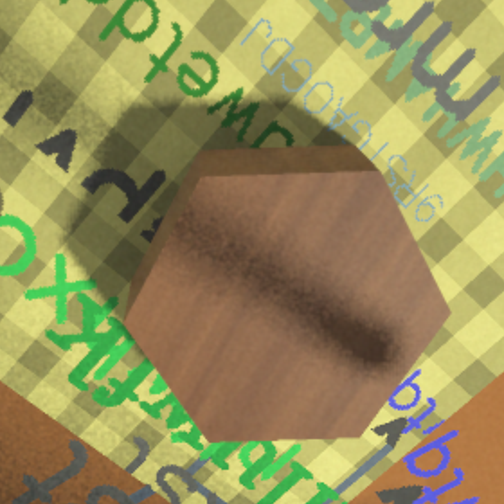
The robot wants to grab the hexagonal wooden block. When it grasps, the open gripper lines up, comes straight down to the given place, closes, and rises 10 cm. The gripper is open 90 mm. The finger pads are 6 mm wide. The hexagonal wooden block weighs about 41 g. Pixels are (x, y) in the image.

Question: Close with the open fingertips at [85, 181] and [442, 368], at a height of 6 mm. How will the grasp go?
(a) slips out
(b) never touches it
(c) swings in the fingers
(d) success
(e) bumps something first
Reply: d
